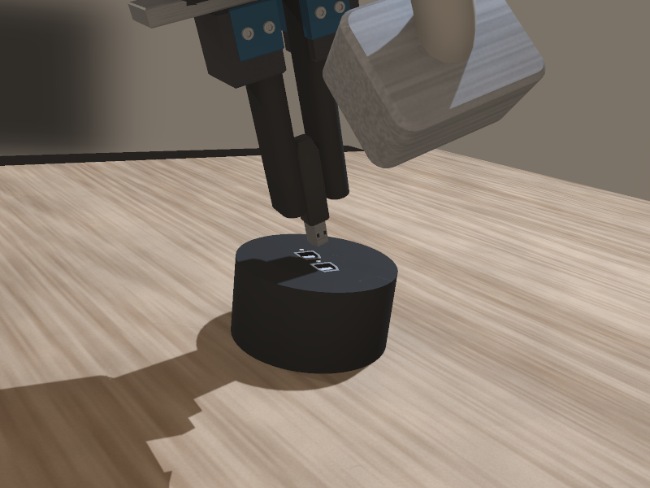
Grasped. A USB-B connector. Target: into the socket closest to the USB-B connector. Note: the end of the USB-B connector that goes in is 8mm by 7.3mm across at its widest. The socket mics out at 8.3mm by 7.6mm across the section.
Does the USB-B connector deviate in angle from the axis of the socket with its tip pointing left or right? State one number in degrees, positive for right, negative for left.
14
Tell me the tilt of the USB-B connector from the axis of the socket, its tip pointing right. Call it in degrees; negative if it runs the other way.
14
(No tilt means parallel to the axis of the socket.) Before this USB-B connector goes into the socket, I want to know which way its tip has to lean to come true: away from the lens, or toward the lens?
Toward the lens
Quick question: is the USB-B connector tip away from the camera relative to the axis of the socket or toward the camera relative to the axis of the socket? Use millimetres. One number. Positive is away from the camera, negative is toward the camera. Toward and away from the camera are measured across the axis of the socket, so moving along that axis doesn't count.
-1.0
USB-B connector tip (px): [319, 241]
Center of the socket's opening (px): [308, 255]
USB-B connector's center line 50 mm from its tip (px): [301, 138]
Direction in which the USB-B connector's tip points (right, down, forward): [0.14, 0.82, 0.55]
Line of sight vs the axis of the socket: 70 degrees
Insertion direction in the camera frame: [-0.11, 0.94, 0.31]
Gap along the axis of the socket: 7.5 mm
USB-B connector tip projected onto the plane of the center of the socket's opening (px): [317, 256]
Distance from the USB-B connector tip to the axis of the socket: 4.2 mm
